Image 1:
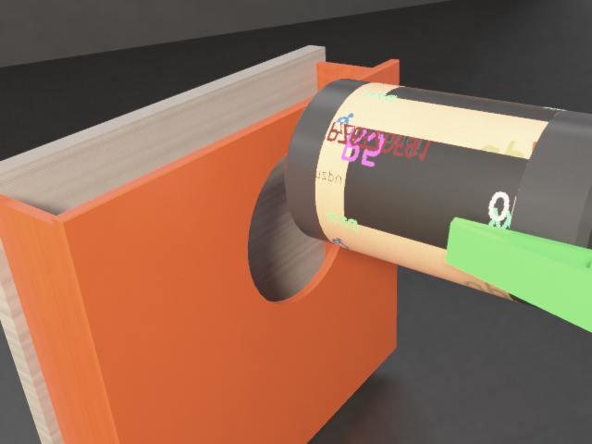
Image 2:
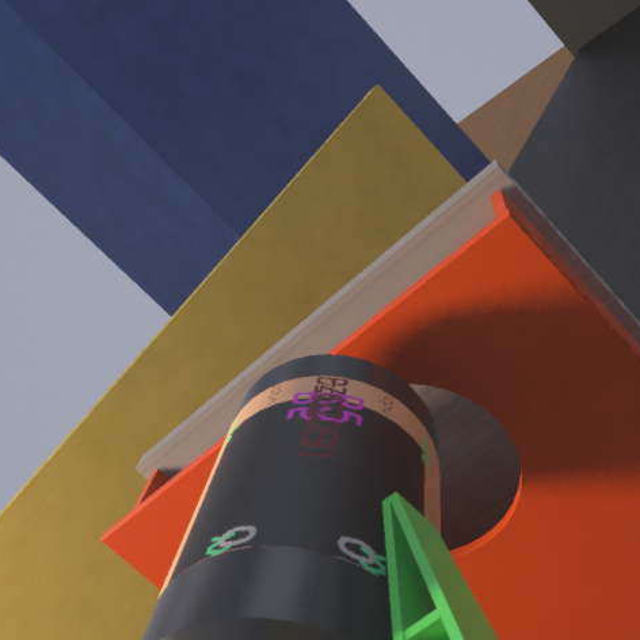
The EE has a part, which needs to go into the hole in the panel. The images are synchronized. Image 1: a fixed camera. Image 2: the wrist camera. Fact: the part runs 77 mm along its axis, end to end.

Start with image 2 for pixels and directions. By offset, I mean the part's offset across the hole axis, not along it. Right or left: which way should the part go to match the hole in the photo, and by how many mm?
Right, 18.5 mm
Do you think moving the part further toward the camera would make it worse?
Yes
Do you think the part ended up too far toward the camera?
Yes
